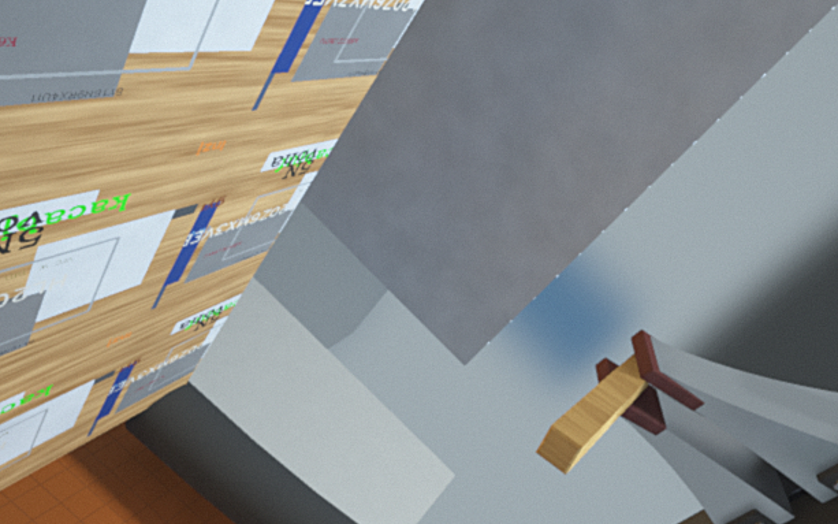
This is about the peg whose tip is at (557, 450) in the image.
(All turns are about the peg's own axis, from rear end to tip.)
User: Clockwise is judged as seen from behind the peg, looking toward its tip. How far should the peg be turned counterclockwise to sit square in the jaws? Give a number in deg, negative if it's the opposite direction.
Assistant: 19.6
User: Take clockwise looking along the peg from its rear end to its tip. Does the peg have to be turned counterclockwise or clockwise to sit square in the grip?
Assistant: Counterclockwise
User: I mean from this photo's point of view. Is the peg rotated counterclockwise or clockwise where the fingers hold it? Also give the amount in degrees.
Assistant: 19.6 deg counterclockwise
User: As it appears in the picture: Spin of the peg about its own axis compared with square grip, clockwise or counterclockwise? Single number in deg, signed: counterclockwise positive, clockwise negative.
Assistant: 19.6
